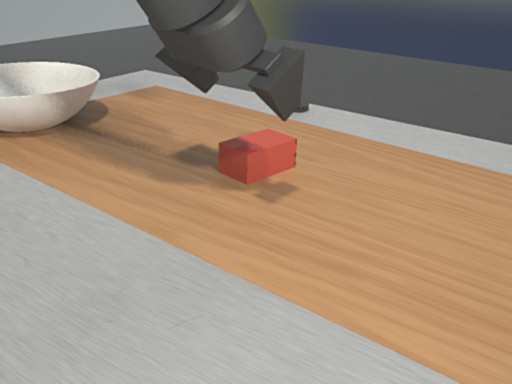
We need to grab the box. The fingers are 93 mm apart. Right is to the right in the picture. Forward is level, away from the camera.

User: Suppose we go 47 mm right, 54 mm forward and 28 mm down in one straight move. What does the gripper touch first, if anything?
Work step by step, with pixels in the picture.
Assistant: Path of the gripper's tip: (248, 98) to (299, 114)
Height above the table: 81 mm to 53 mm
Nothing is in the way.
Answer: Nothing
